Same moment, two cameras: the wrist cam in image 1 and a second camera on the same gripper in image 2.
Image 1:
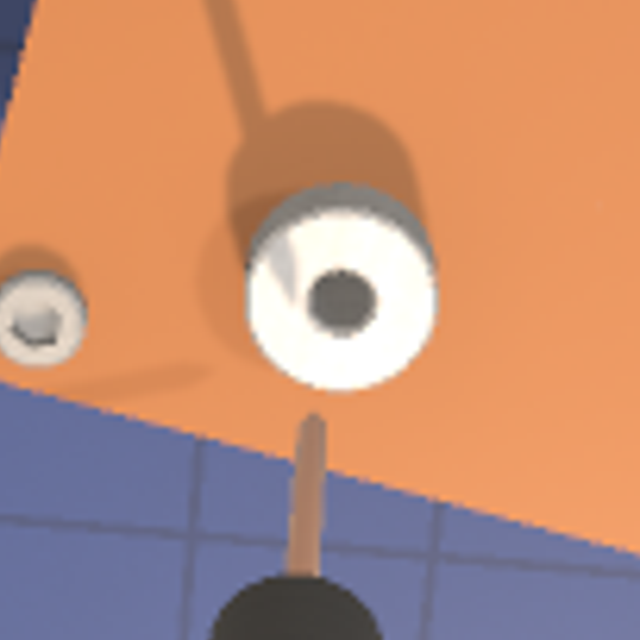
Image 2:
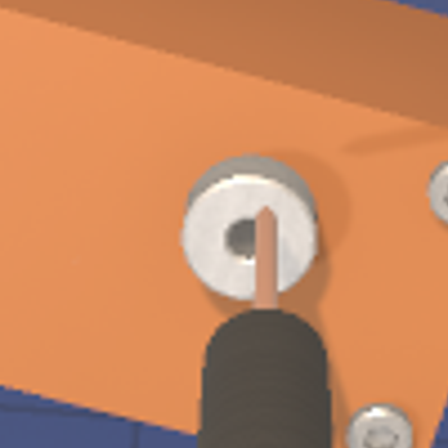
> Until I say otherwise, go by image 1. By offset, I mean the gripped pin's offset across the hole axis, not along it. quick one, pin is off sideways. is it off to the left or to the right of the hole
to the left
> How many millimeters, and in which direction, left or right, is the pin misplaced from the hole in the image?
1.6 mm, left
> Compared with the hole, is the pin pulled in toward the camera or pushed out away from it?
Pushed out
